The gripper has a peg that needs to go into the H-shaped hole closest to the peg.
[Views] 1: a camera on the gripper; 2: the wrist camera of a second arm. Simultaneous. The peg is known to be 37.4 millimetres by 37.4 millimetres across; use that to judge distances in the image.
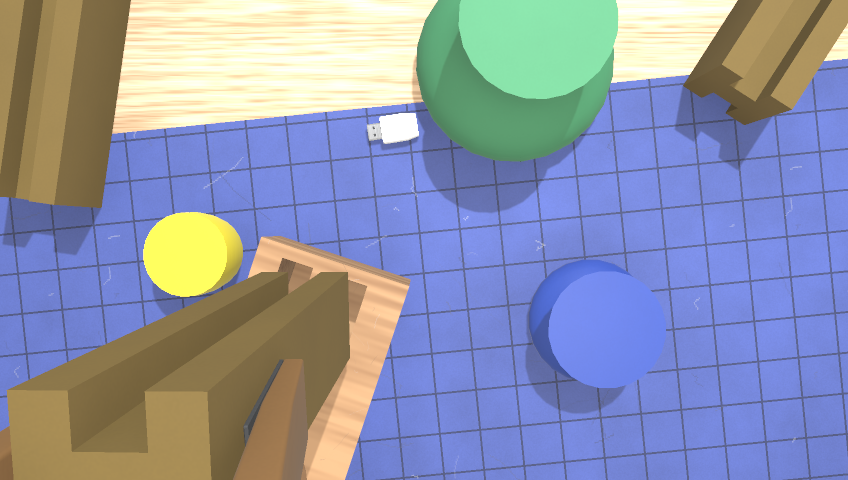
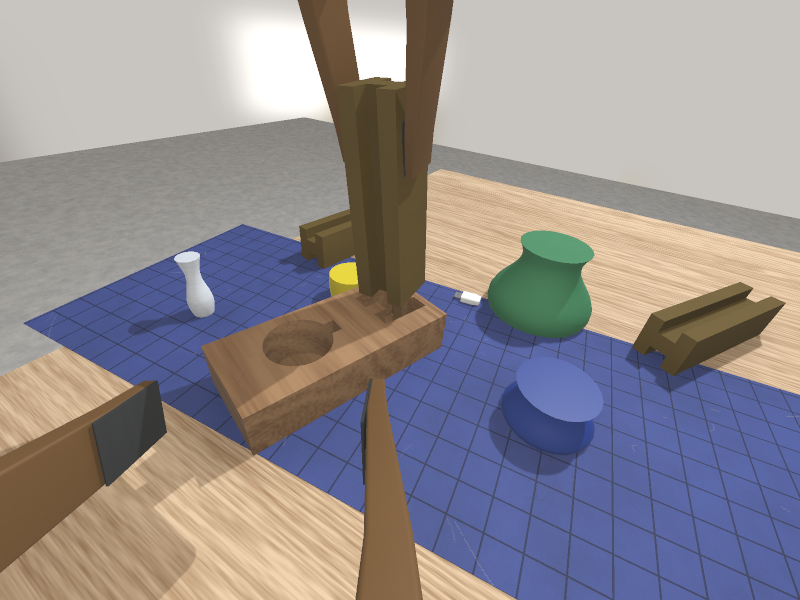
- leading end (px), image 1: (305, 315)
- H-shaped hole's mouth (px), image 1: (310, 314)
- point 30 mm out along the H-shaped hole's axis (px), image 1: (295, 325)
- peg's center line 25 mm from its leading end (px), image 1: (289, 330)
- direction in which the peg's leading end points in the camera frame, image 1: [0.05, -0.09, 0.99]
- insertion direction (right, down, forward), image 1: [0.00, -0.01, 1.00]
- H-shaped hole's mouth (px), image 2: (390, 301)
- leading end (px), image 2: (392, 287)
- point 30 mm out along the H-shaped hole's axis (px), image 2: (391, 269)
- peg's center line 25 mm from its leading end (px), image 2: (391, 260)
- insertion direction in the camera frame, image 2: [-0.07, 0.81, 0.58]
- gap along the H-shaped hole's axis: 13.1 mm
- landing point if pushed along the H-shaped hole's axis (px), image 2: (391, 300)
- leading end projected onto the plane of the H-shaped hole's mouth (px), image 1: (311, 310)
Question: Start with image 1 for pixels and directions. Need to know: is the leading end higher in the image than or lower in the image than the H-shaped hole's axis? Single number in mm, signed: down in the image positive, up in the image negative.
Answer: -1.7
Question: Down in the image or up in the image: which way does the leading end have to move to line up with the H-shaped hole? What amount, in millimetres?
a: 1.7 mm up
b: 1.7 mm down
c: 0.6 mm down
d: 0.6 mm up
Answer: b
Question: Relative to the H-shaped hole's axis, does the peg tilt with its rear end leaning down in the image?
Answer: yes
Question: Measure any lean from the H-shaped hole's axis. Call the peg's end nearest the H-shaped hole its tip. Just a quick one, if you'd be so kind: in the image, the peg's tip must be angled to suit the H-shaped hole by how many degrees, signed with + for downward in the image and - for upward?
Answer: +5°
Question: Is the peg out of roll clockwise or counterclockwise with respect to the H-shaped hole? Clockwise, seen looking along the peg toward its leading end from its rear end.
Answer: counterclockwise
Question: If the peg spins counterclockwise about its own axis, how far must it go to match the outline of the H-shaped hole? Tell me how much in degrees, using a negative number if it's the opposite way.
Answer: -19
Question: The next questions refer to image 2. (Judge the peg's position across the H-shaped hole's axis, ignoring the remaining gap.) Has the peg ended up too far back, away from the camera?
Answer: Yes
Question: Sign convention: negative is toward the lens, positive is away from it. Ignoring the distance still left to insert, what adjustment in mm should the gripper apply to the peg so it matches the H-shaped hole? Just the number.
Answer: -1.2
